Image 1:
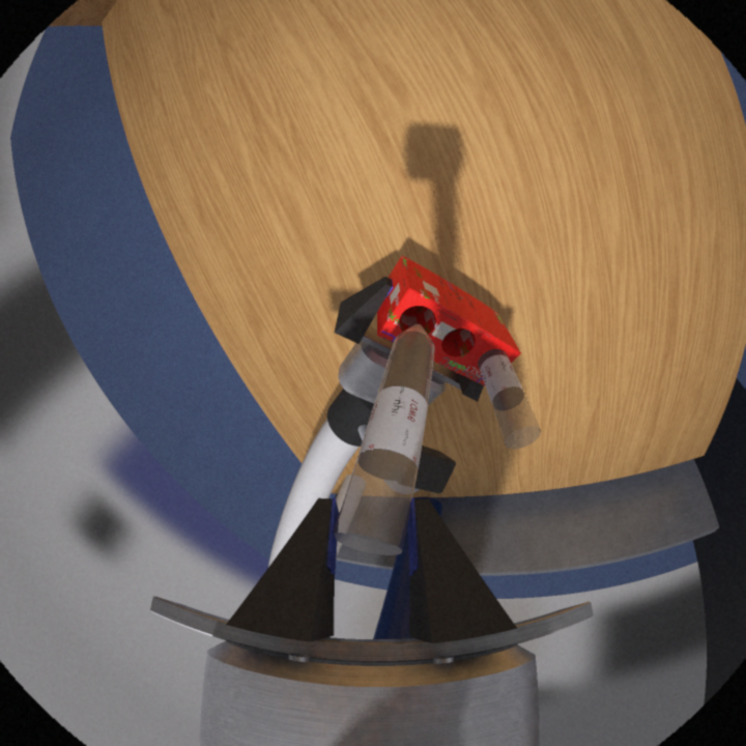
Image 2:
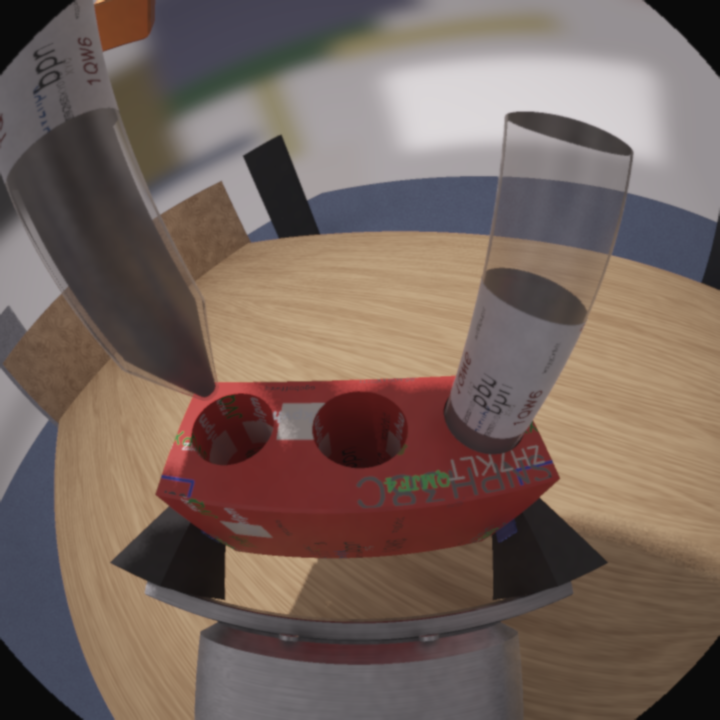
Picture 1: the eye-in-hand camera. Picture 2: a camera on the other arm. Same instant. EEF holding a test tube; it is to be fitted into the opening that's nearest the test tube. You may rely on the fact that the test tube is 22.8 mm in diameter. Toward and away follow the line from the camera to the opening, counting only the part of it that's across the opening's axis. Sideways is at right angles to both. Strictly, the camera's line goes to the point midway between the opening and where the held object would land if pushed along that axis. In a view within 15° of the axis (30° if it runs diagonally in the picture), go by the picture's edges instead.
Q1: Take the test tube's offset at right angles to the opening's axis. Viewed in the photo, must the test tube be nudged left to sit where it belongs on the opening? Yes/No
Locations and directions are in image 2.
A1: No
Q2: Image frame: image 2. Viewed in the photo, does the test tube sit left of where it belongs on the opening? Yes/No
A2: Yes
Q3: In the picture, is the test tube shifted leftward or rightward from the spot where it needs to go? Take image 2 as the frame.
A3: It's shifted leftward.
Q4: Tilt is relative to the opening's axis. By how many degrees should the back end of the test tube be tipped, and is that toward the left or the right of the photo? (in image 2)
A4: 13°, toward the right.
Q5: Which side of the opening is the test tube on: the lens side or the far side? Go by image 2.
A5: the far side
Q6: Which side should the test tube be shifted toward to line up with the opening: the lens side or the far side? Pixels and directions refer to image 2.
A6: the lens side
